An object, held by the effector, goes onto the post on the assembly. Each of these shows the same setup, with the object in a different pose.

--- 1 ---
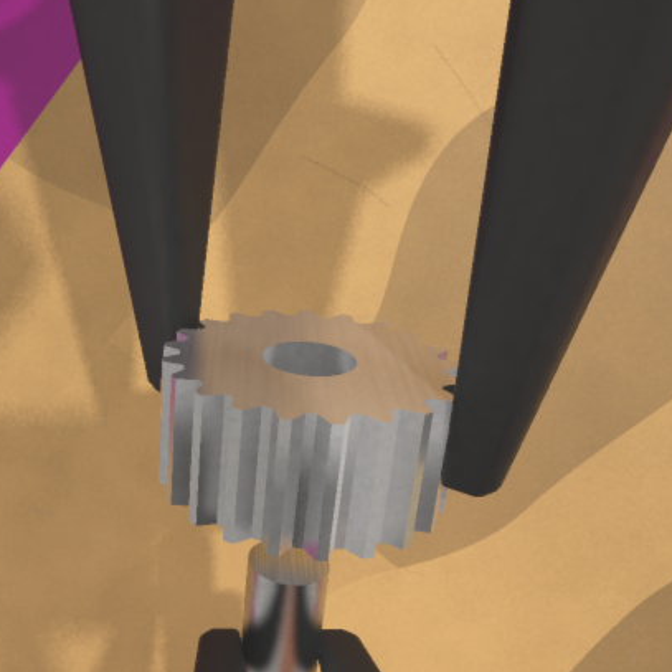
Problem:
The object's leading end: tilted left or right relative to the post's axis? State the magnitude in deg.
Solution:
0°

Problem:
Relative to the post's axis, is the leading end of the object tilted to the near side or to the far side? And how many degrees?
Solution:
0°

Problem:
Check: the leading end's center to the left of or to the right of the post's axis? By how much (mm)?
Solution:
0.0 mm

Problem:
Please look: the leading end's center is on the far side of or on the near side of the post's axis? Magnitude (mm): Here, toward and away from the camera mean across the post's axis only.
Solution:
0.0 mm
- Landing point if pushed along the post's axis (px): x=288, y=560

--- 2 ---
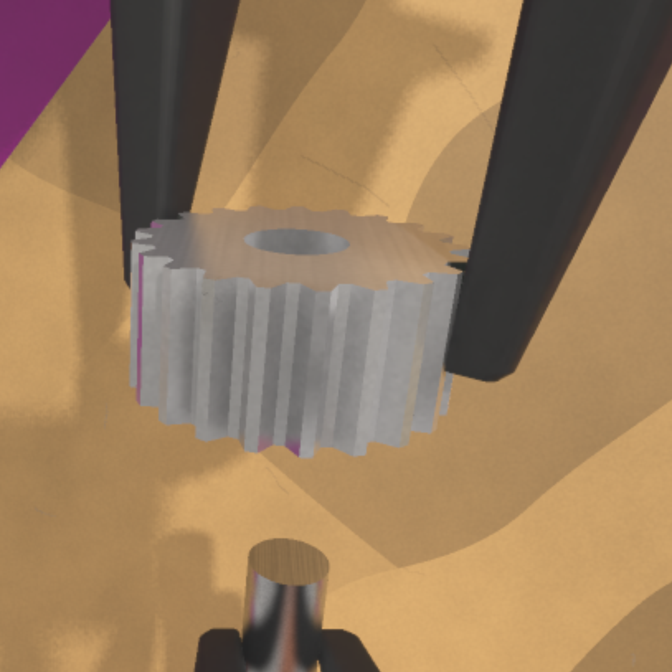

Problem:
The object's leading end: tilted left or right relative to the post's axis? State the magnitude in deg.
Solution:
0°

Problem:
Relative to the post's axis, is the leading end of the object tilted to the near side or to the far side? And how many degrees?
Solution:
0°

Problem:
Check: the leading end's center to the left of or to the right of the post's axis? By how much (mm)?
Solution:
2.7 mm left

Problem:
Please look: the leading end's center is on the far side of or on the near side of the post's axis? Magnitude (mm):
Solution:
6.7 mm to the near side
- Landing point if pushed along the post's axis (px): x=265, y=587
